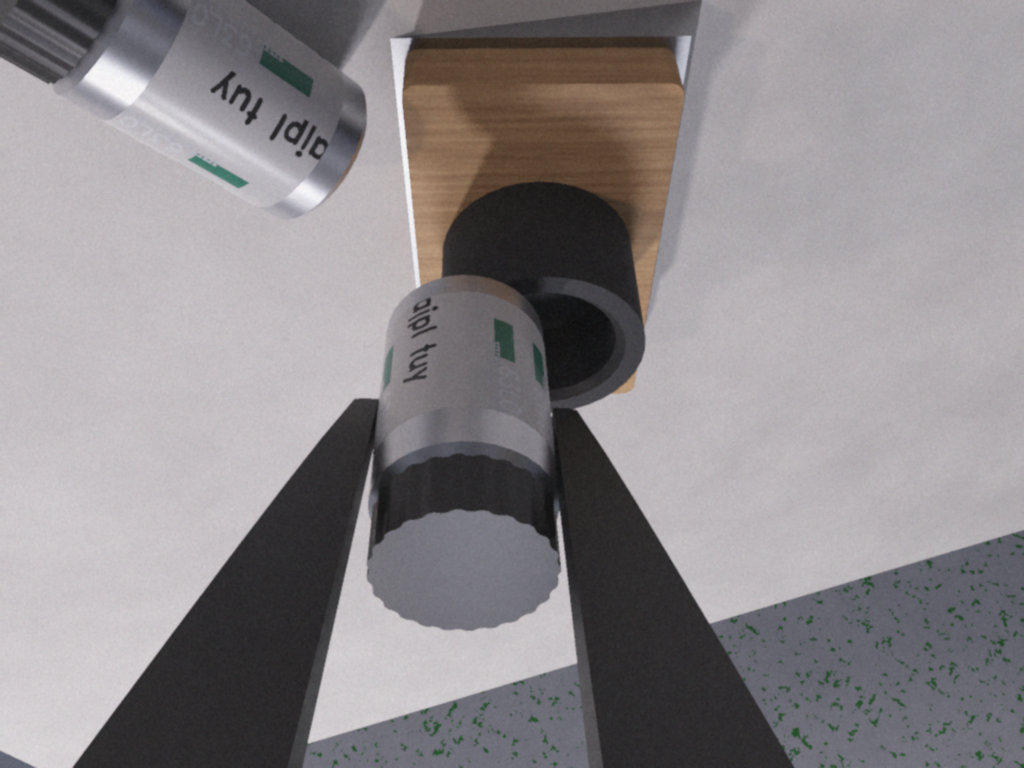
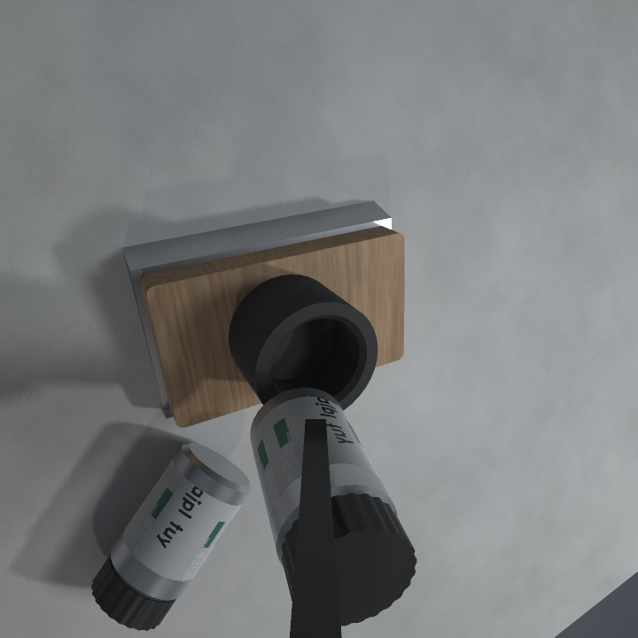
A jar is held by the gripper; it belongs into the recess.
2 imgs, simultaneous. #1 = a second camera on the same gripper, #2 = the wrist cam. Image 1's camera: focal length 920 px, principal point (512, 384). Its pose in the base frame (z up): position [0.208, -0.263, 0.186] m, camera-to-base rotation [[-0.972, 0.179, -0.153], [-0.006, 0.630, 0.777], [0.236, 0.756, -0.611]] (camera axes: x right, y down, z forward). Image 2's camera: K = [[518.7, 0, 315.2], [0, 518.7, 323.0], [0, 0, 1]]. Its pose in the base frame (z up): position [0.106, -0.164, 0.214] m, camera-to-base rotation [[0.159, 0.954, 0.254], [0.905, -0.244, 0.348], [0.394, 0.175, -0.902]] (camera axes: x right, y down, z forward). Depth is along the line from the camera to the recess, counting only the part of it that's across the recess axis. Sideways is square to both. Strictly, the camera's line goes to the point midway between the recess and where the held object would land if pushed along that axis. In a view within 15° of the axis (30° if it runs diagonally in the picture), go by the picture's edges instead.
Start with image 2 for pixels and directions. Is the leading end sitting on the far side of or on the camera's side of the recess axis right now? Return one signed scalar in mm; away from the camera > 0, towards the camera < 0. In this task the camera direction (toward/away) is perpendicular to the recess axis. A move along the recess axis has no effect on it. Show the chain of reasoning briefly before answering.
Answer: Image 2: leading end at (297, 426), recess at (319, 365)
Image 1: leading end at (465, 334), recess at (542, 351)
Let g be the gap along the axis, d the offset away from image 2's camera, and s the offset to the right in image 2
s ≈ -19.6 mm
In image 2 it looks 9.7 mm out along the axis: 0.61 g + 0.79 d + 0.07 s = 9.7
In image 1 it looks -16.5 mm across the axis (right is positive): -0.91 d + 0.41 s = -16.5
Solving: g = 6.1 mm, d = 9.3 mm
Answer: 9.3
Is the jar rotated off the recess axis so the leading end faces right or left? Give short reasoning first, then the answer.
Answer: Leading end at (297, 426)
50 mm back along its center line: (338, 535)
If it were straight, that would be at (369, 526)
The difference has a component of 28.6 px left
At about 3.8 px/mm, that's 28.6 / 3.8 = 7.5 mm
Its back end leans asin(7.5 / 50) = 9° that way, so its leading end points right
Answer: Right
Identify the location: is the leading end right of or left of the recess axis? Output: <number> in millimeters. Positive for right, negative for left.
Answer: -19.6
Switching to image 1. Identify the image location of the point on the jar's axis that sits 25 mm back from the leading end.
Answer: (464, 412)
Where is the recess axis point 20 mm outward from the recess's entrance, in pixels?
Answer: (546, 420)
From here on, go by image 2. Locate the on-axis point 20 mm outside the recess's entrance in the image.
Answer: (346, 393)
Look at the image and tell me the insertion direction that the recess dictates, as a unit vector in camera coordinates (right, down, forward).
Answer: [-0.42, -0.37, 0.83]
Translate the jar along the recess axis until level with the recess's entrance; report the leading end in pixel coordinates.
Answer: (290, 417)
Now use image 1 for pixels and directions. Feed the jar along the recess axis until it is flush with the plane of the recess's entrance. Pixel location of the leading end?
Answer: (465, 313)
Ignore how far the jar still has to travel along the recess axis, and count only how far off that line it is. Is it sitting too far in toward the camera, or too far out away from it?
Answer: Too far in toward the camera
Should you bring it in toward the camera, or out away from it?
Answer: Out away from it
